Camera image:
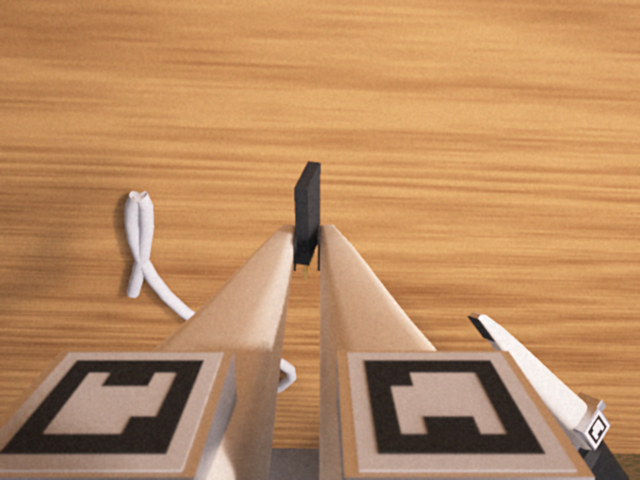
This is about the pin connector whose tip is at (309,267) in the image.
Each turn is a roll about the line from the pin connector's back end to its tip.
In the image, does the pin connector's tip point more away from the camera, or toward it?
away
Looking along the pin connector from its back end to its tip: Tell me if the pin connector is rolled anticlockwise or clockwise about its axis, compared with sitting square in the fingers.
clockwise
